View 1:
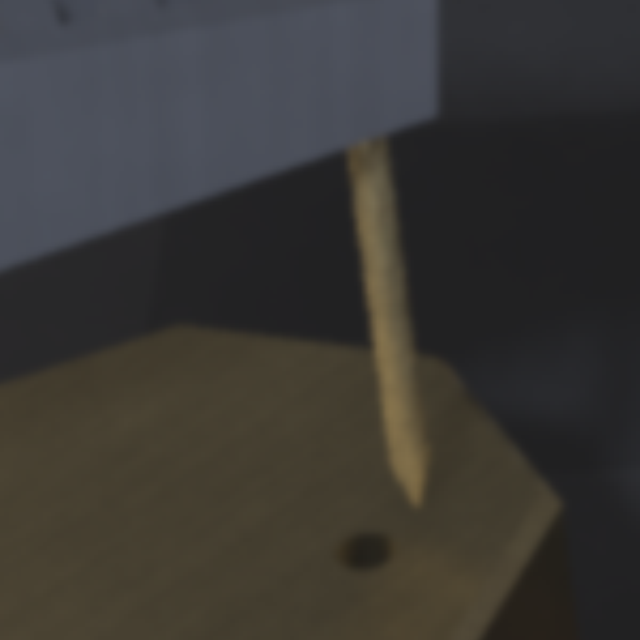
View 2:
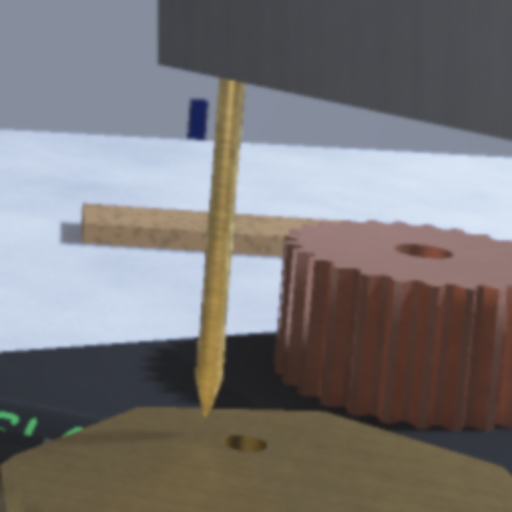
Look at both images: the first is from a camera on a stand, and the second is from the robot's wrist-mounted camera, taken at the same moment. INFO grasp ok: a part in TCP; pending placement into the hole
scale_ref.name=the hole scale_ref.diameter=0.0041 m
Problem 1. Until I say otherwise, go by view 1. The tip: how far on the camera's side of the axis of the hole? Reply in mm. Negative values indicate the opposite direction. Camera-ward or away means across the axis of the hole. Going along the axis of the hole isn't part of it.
-2.0

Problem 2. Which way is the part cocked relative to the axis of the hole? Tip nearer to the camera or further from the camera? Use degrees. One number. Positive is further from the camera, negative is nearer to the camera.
0

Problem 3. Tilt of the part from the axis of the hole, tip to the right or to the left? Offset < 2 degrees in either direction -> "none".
none
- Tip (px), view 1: (416, 504)
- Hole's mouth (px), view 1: (366, 551)
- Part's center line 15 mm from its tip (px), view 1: (390, 314)
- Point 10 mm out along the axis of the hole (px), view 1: (348, 425)
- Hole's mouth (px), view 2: (245, 443)
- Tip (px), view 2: (205, 416)
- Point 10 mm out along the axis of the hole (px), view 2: (254, 337)
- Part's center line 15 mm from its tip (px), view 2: (218, 258)
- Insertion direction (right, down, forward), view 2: [-0.07, 0.99, 0.08]
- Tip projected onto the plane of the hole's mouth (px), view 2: (204, 433)
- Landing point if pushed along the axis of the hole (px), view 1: (419, 524)
